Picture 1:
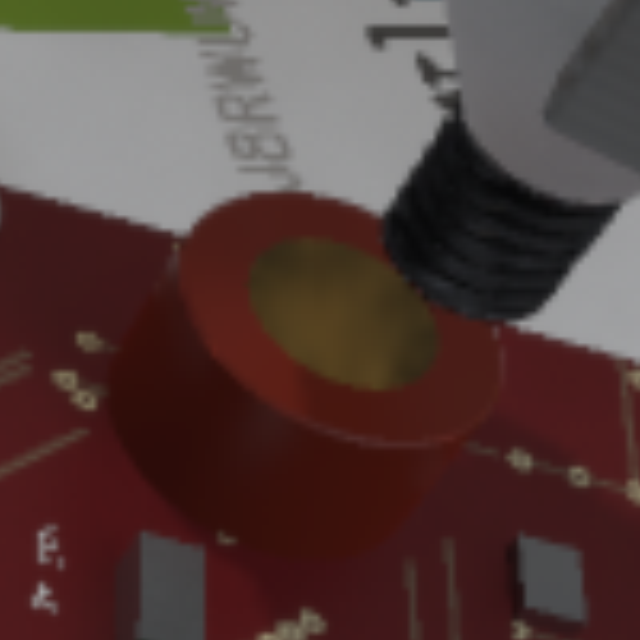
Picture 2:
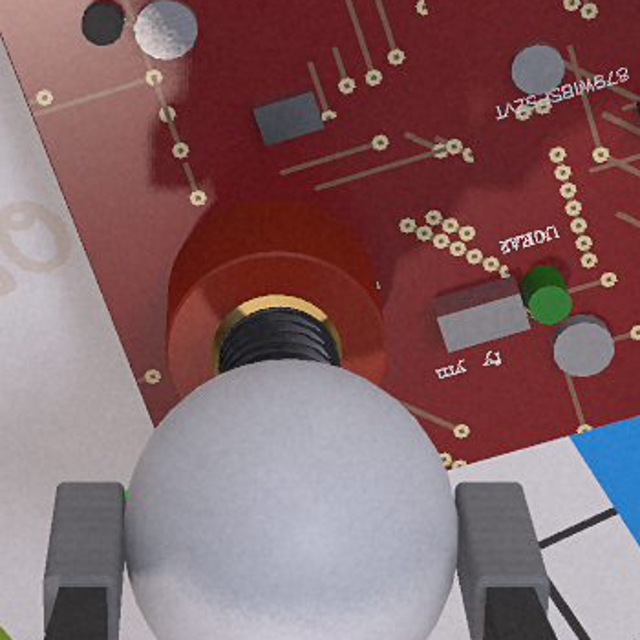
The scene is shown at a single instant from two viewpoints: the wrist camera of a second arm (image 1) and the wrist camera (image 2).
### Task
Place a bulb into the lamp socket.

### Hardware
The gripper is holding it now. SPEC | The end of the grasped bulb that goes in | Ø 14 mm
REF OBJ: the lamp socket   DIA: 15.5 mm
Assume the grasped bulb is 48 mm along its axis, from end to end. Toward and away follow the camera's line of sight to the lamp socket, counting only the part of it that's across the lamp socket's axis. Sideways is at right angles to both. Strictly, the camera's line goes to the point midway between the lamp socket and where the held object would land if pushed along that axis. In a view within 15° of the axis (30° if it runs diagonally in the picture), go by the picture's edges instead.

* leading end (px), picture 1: (463, 258)
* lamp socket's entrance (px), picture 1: (342, 312)
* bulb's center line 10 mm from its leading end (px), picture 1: (528, 169)
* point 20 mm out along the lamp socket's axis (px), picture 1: (464, 137)
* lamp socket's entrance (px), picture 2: (276, 353)
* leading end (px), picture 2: (278, 358)
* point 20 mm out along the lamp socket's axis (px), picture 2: (282, 447)
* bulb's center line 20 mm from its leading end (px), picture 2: (285, 457)
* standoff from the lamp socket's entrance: 10 mm
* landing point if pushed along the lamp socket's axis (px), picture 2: (275, 315)
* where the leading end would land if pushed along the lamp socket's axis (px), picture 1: (403, 342)
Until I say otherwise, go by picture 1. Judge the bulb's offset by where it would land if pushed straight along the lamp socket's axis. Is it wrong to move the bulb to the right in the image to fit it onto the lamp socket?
Yes
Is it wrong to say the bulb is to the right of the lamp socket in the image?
No
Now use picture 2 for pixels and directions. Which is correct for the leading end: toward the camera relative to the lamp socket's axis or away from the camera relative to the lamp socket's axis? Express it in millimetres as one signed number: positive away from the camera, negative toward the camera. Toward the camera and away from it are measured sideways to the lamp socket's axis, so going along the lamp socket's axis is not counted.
-5
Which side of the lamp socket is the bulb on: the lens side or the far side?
the lens side
